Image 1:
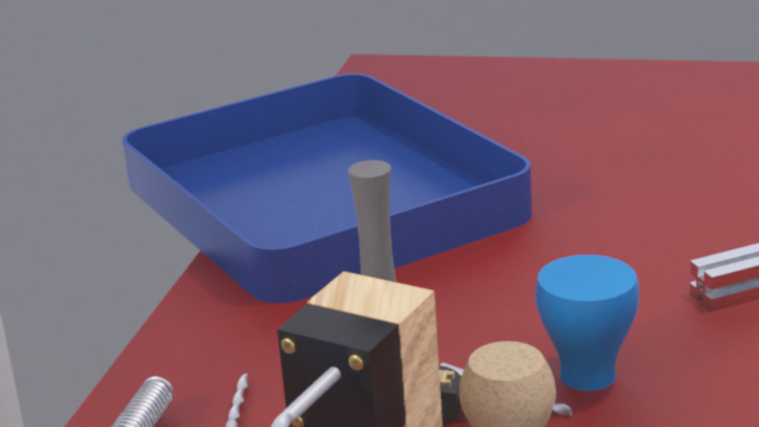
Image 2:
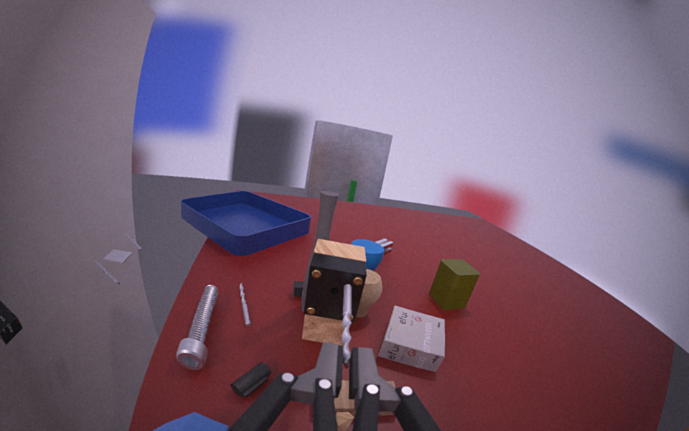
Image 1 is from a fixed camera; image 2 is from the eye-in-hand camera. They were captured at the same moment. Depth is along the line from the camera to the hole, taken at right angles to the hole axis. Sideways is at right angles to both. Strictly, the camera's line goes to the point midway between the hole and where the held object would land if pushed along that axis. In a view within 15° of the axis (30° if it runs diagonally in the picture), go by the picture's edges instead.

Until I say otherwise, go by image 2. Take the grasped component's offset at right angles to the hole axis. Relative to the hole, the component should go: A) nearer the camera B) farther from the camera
B
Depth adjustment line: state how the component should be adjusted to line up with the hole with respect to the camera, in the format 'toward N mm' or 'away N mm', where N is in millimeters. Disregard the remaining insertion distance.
away 7.9 mm
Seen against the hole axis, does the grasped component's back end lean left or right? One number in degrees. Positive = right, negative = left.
0
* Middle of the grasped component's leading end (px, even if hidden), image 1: (335, 372)
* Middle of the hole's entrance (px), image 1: (326, 380)
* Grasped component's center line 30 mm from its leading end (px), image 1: (291, 413)
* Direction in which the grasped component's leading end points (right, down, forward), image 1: [0.50, -0.40, 0.77]
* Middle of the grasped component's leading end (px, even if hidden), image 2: (347, 287)
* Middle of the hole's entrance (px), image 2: (334, 291)
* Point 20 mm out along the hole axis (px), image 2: (332, 307)
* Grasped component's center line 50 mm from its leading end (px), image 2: (346, 335)
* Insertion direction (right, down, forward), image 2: [0.02, -0.31, 0.95]
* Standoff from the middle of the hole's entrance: 5.5 mm
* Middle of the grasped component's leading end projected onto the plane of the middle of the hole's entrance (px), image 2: (347, 283)
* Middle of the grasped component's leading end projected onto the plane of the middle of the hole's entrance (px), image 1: (343, 365)
